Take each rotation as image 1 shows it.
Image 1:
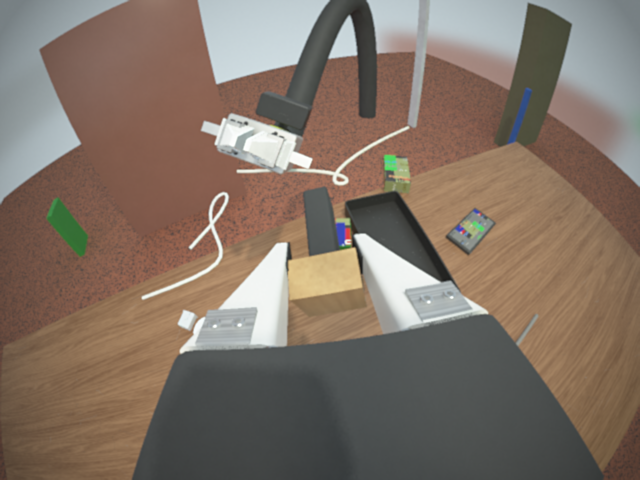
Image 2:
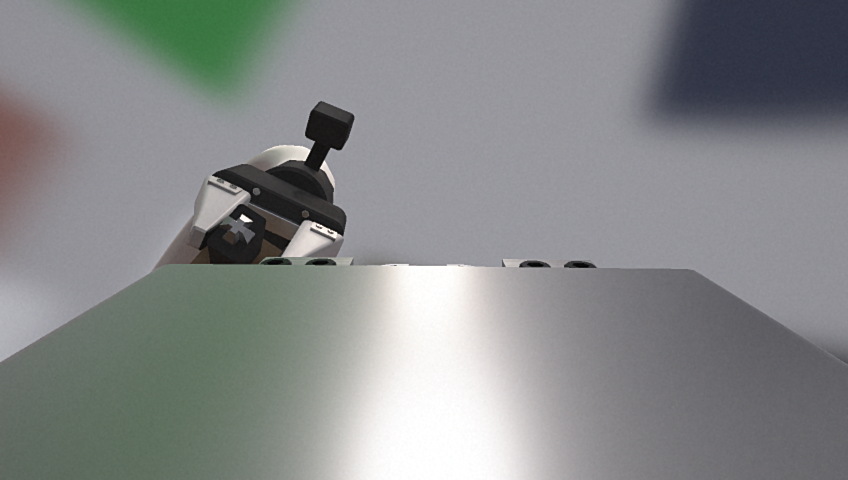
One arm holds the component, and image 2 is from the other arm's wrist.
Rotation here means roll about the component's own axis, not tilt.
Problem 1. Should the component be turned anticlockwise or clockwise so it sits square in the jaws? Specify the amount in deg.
Clockwise, 10 deg
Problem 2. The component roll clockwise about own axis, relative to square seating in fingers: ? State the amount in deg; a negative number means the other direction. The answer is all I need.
-10
